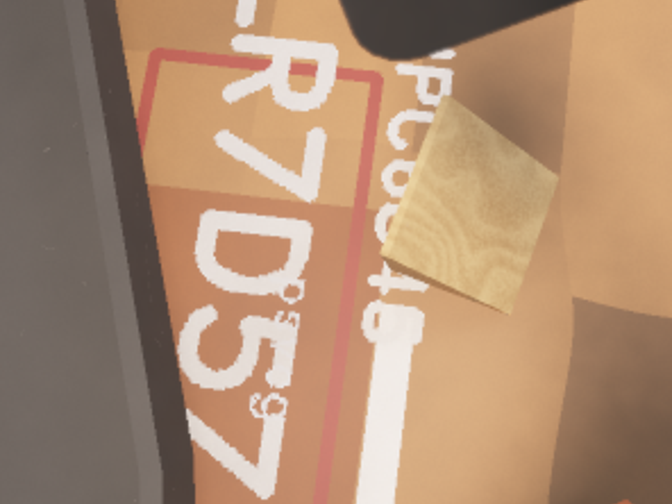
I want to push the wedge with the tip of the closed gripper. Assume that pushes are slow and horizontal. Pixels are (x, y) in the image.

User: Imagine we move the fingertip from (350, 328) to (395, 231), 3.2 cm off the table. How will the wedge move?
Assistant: It slides, and turns clockwise by about 20° (seen from above).

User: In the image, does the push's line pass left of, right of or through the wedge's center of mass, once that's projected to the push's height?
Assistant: Left of it

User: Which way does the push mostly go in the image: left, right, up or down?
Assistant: up
